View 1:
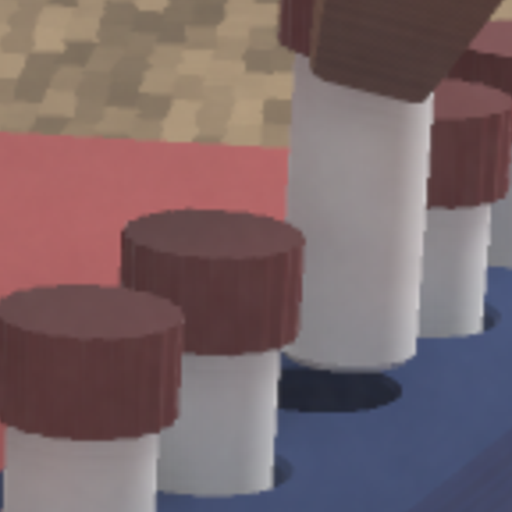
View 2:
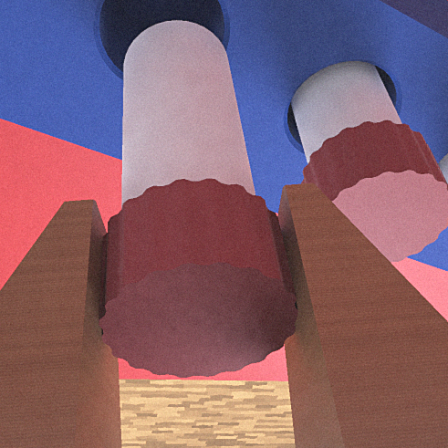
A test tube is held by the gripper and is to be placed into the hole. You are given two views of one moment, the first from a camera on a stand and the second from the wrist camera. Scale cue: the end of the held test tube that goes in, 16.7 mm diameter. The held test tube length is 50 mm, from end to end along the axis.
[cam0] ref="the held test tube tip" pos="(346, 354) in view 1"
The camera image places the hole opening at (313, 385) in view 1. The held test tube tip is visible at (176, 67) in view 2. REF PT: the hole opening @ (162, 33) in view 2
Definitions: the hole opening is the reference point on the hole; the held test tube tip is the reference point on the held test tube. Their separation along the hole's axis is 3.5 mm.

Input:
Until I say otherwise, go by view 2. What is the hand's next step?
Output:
Move the test tube 1.9 mm left and 4.0 mm toward the camera. Then guide it straight in.
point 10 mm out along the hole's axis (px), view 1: (318, 306)
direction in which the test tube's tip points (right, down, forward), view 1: [-0.01, 0.94, 0.34]
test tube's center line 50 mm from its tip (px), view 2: (200, 327)
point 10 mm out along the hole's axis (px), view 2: (163, 67)
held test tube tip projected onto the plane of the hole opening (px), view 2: (175, 56)
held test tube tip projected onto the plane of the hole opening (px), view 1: (344, 381)
